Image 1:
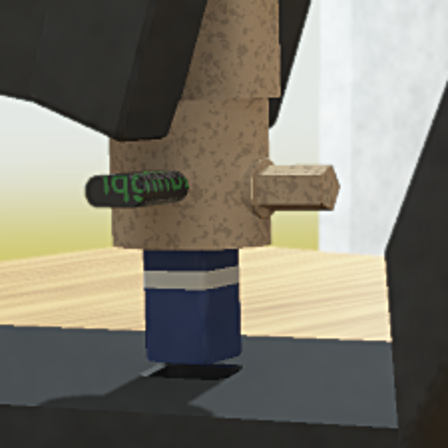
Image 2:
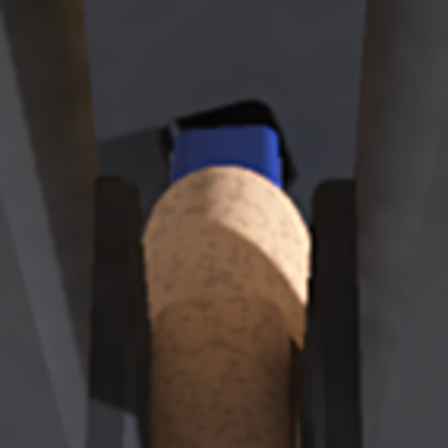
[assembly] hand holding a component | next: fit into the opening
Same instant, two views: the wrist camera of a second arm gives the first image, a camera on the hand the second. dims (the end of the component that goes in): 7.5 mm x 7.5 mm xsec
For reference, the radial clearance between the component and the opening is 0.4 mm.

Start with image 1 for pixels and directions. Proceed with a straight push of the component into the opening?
Not yet. Turn the component 14° counterclockwise, as seen from its back end. Then push it straight in.
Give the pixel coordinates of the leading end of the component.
(194, 357)
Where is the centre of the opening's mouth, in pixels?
(193, 370)
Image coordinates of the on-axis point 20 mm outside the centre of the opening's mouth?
(191, 169)
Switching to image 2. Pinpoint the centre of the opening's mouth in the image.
(227, 156)
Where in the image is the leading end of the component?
(227, 168)
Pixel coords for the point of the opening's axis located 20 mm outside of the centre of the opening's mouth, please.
(225, 343)
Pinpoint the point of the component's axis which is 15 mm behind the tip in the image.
(227, 301)
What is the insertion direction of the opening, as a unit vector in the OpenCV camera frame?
[0.00, -0.73, 0.68]
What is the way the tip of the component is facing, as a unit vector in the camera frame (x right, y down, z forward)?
[-0.01, -0.71, 0.70]
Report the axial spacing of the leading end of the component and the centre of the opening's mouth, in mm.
1 mm
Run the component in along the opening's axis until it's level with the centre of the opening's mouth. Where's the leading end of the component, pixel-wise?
(227, 157)
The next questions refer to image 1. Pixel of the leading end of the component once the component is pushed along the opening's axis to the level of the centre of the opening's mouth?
(194, 370)
